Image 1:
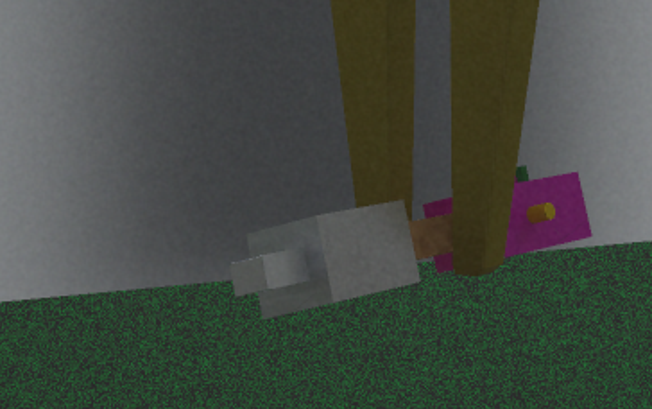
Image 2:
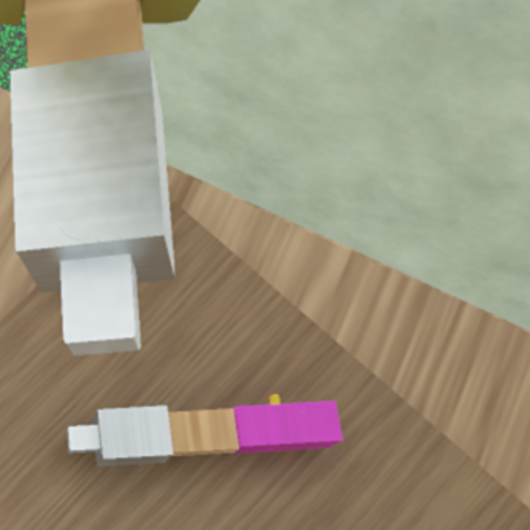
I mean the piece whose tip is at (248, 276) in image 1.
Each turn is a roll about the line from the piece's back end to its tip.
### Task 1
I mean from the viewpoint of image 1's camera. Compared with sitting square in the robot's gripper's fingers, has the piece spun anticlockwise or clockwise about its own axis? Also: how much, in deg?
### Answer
anticlockwise, 16.0 deg
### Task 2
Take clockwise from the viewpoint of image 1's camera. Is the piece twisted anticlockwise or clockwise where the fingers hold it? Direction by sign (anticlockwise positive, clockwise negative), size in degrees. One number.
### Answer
16.0
